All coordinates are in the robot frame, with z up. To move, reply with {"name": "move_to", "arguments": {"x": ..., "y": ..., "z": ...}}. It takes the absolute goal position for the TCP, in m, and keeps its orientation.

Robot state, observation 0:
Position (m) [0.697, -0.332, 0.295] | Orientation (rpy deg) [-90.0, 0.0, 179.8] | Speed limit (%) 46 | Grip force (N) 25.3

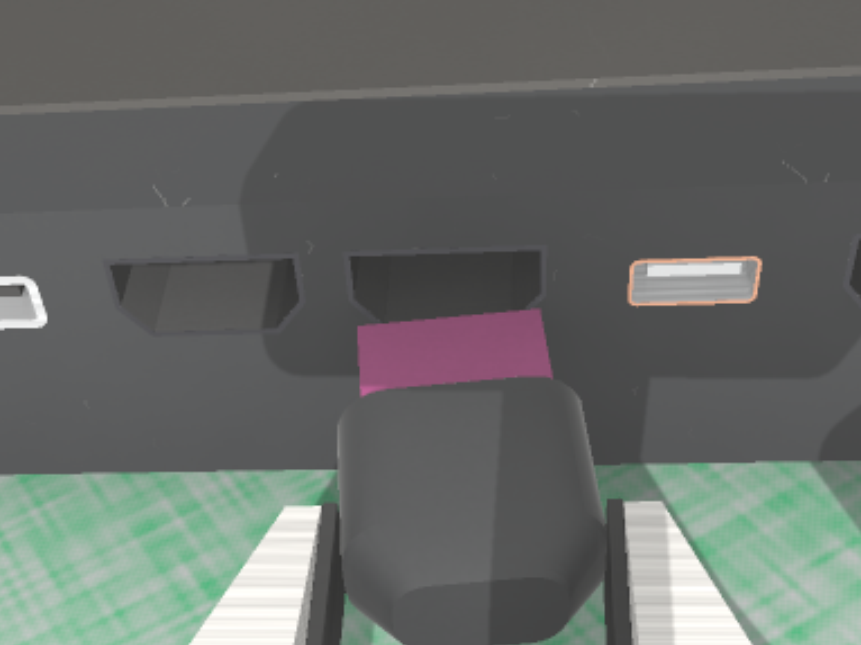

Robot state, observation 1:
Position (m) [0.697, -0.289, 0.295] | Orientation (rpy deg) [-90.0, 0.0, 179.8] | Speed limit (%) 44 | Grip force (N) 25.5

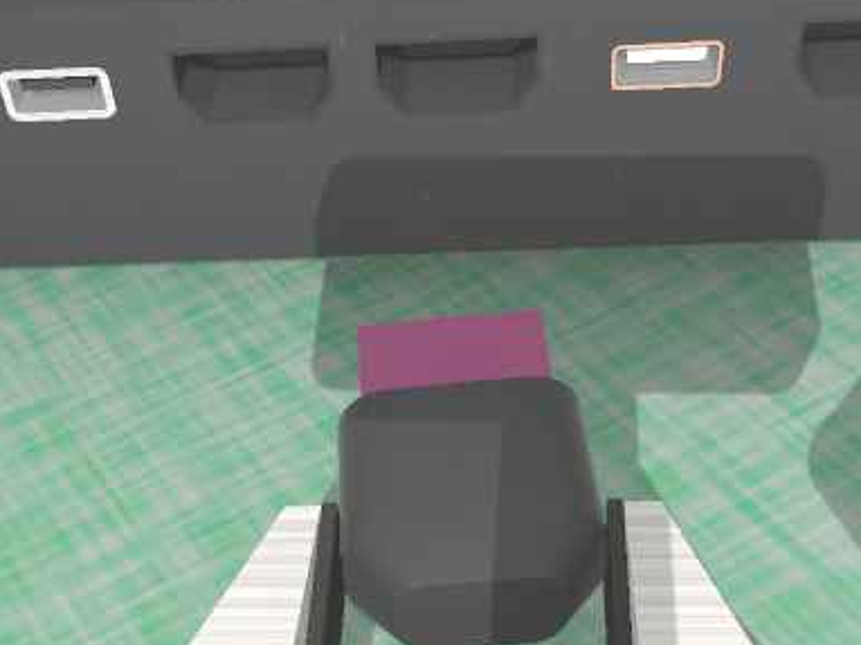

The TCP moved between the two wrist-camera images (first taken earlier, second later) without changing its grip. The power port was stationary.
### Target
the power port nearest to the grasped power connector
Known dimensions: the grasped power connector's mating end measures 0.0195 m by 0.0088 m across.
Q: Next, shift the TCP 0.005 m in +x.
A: {"name": "move_to", "arguments": {"x": 0.702, "y": -0.289, "z": 0.295}}

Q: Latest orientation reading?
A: [-90.0, 0.0, 179.8]

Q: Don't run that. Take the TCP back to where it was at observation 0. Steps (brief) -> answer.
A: Now at [0.697, -0.289, 0.295]
Move by [0.000, -0.043, 0.000]
x: 0.697 + 0.000 = 0.697
y: -0.289 - 0.043 = -0.332
z: 0.295 + 0.000 = 0.295
So: {"name": "move_to", "arguments": {"x": 0.697, "y": -0.332, "z": 0.295}}
